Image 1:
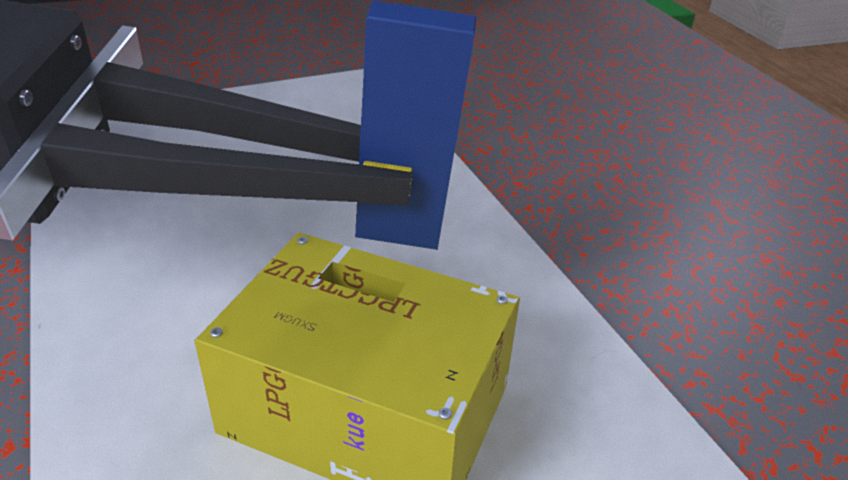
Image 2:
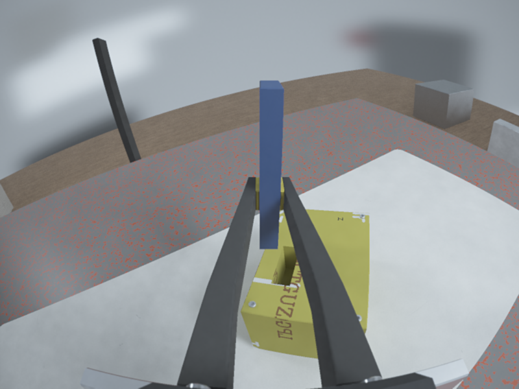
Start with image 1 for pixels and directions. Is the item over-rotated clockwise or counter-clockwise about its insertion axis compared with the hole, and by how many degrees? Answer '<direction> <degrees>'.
counter-clockwise 17.0
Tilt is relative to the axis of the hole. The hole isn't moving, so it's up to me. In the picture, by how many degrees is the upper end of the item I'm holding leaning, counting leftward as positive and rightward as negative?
-3.6°
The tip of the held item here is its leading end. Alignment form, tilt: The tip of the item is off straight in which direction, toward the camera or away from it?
The tip is off straight by 8.3° away from the camera.
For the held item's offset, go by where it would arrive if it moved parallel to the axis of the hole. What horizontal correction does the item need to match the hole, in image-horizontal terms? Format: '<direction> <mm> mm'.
left 13.8 mm
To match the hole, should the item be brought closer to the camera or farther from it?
Closer
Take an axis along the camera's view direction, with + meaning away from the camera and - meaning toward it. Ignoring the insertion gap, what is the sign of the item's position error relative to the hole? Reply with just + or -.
+
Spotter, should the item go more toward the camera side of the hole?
Yes
